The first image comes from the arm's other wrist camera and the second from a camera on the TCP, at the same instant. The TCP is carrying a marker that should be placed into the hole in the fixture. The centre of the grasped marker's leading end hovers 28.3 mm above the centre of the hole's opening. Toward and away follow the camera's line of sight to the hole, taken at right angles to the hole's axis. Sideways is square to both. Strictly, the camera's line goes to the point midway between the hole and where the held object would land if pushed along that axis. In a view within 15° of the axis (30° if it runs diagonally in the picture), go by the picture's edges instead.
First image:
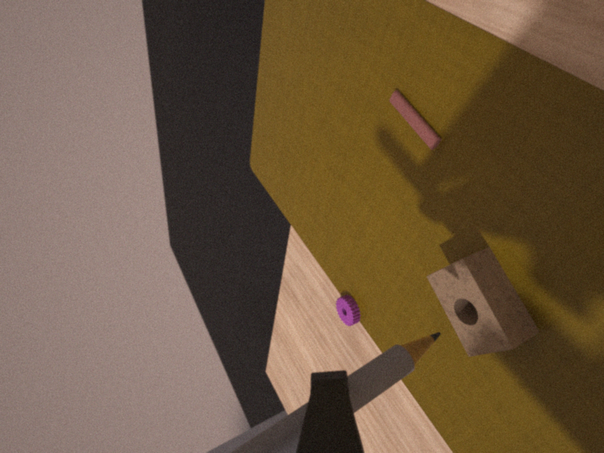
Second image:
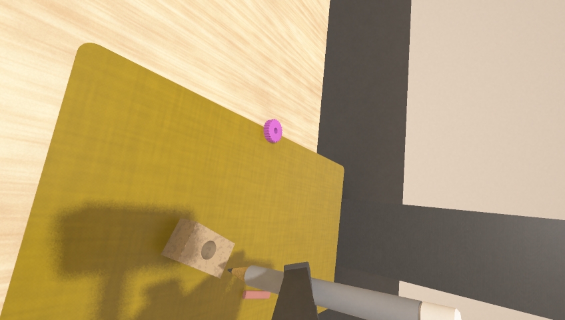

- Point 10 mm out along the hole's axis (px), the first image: (452, 318)
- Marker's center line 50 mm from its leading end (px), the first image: (353, 392)
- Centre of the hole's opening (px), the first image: (465, 311)
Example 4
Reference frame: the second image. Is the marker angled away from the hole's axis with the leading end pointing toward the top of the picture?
No
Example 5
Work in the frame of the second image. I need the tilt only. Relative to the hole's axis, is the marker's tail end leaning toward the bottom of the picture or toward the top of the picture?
Up
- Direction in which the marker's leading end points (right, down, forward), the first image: [0.83, -0.34, 0.44]
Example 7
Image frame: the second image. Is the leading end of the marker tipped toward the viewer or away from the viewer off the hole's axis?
Away
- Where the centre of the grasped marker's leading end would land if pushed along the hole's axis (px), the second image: (202, 260)
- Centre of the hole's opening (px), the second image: (208, 250)
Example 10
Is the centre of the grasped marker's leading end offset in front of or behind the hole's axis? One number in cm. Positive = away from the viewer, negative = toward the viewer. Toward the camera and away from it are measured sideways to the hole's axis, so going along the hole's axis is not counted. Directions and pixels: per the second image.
-0.24
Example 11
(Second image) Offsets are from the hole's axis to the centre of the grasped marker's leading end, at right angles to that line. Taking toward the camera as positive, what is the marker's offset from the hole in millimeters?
2.4 mm
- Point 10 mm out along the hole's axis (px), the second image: (217, 252)
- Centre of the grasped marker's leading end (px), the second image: (228, 269)
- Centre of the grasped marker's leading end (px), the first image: (439, 333)
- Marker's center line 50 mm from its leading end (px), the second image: (285, 284)
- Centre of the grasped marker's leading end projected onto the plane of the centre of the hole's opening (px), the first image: (479, 311)
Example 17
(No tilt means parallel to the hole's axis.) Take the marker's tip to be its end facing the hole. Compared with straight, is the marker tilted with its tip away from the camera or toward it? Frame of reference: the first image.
It's tilted with its tip toward the camera.
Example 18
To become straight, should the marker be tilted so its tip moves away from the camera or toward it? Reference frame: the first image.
It should be tilted so its tip moves away from the camera.
